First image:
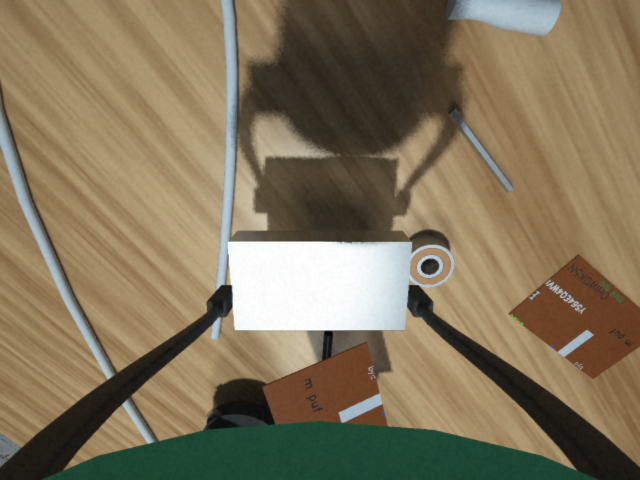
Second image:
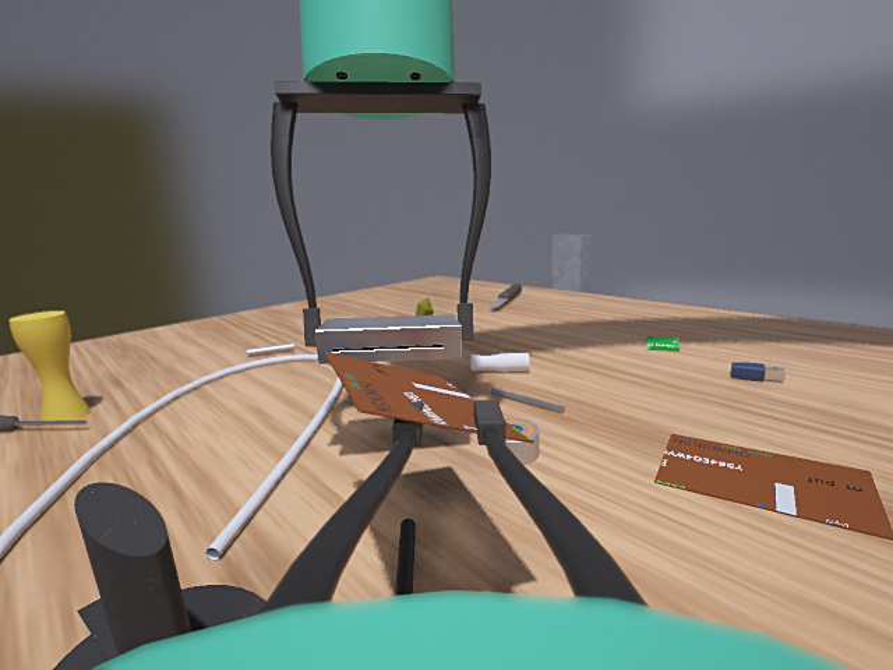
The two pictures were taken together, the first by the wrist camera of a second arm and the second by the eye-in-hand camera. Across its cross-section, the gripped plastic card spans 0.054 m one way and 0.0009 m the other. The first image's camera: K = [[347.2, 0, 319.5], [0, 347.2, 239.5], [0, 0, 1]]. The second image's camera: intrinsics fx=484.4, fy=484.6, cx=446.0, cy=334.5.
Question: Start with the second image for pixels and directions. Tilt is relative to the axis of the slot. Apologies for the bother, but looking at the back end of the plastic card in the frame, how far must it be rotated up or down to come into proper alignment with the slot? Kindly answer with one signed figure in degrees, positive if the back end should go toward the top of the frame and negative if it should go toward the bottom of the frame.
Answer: -2°
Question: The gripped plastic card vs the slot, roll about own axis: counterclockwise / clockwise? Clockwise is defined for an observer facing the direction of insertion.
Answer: Clockwise
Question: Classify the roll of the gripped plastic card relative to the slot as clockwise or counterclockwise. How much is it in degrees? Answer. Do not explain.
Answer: Clockwise, 18°
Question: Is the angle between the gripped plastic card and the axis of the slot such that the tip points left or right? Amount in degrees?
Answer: Left, 14°
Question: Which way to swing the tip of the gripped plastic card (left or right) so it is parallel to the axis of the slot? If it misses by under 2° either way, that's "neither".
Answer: Right
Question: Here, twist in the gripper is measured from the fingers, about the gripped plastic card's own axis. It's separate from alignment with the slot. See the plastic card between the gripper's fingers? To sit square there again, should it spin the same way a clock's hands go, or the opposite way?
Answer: It should spin the opposite way to a clock's hands, by 18°.
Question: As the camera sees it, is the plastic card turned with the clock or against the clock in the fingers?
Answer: with
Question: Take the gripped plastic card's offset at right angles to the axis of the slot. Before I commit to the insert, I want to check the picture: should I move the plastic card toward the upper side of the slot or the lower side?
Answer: Move it toward the upper side in the picture.
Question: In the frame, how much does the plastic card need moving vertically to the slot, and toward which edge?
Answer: 2.7 mm, toward the top edge
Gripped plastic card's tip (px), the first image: (316, 363)
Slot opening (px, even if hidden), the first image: (317, 318)
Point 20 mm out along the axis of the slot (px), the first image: (317, 356)
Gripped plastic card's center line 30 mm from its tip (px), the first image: (331, 413)
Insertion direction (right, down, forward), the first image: [0.00, -0.95, -0.30]
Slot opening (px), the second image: (388, 348)
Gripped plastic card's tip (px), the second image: (385, 365)
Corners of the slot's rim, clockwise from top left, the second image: (334, 349), (440, 344), (440, 347), (334, 351)
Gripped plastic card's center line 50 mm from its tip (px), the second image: (416, 394)
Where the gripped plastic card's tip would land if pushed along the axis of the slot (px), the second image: (386, 353)
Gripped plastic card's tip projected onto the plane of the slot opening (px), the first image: (316, 315)
